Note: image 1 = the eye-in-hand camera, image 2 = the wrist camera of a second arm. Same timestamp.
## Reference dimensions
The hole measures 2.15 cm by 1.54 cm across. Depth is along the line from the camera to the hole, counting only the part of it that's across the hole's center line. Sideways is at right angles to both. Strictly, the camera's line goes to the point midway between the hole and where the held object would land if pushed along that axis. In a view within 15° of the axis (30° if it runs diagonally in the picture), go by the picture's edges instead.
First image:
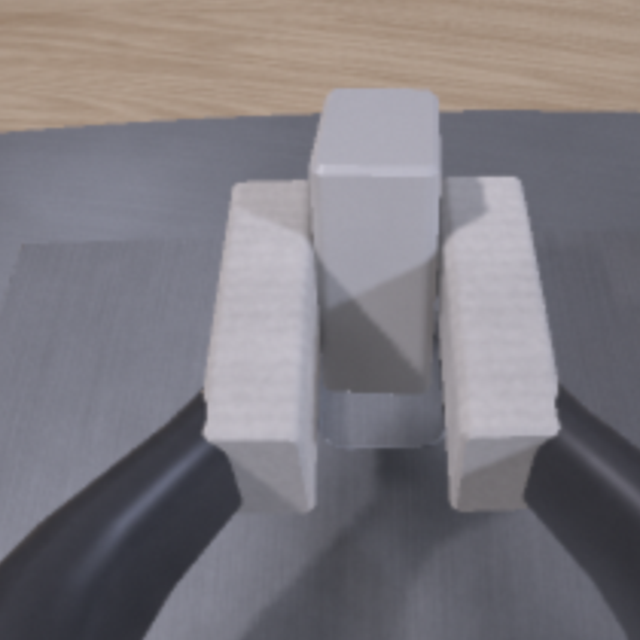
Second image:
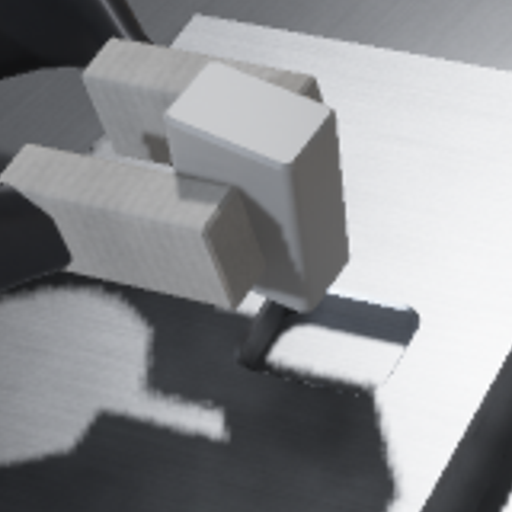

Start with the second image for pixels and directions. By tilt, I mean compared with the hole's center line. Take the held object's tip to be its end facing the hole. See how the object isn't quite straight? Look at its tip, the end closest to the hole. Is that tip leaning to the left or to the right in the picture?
Left
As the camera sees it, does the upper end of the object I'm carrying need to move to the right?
No
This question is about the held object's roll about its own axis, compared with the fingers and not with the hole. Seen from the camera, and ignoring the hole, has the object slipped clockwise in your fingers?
Yes
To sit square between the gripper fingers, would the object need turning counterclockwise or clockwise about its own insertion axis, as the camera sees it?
Counterclockwise
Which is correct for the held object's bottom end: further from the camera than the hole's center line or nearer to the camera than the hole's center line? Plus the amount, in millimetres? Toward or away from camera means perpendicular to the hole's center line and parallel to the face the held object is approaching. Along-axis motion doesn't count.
Further, 3.4 mm
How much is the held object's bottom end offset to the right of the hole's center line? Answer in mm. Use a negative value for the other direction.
-3.4
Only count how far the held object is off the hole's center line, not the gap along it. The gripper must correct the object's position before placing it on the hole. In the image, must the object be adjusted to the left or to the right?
To the right
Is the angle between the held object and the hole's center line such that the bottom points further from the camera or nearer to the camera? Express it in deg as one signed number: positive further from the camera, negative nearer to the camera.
8
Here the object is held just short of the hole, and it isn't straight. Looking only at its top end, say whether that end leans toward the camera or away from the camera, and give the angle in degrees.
Toward the camera, 8°
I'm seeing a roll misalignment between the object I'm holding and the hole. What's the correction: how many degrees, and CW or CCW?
4° CCW
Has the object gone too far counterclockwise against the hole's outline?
No
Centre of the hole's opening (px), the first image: (382, 371)
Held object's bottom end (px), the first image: (379, 342)
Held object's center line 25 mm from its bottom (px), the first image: (378, 143)
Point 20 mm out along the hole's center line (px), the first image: (380, 263)
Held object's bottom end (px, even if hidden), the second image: (272, 262)
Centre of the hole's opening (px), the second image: (327, 336)
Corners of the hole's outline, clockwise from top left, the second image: (283, 279), (424, 311), (374, 395), (229, 361)
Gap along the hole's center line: 12.2 mm
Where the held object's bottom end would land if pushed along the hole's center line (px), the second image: (296, 327)
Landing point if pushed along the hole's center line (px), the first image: (380, 402)
